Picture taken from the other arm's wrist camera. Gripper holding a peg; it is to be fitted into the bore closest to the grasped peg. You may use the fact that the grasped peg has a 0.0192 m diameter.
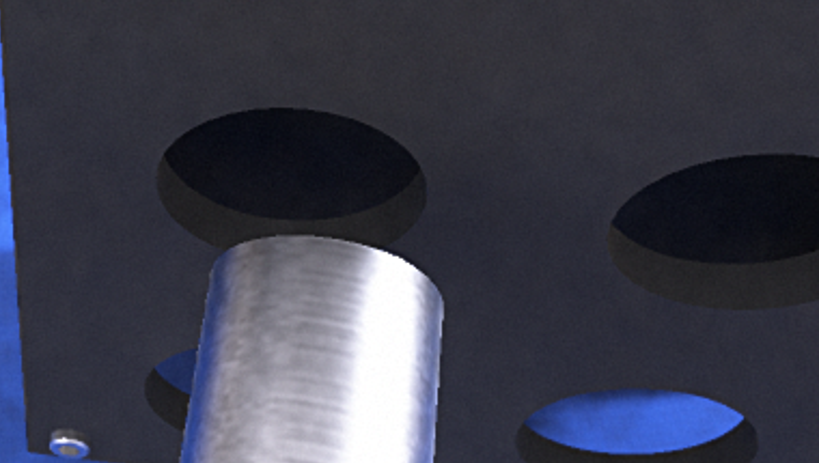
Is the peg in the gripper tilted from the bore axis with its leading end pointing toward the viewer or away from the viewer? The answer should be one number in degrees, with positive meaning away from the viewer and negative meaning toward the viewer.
-5
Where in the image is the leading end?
(324, 293)
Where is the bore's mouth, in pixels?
(289, 190)
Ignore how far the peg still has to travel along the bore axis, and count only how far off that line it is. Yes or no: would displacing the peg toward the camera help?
No
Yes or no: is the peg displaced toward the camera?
Yes
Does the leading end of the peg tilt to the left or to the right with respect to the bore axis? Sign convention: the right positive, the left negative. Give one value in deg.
5
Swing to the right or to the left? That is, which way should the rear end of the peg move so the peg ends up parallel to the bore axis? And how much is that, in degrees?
5 degrees right
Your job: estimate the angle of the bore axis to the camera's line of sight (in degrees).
55
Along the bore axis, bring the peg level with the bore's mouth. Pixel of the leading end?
(326, 165)
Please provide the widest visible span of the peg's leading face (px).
234
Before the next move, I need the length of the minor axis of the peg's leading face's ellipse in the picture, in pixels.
104
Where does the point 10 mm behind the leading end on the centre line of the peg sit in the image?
(311, 405)
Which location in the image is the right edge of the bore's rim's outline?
(427, 197)
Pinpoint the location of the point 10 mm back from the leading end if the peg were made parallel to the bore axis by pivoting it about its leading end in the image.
(323, 402)
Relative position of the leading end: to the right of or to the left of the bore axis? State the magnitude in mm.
3 mm right
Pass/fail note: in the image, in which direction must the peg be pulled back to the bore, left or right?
Left
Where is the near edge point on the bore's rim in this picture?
(289, 108)
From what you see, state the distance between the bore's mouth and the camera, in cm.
14.5 cm
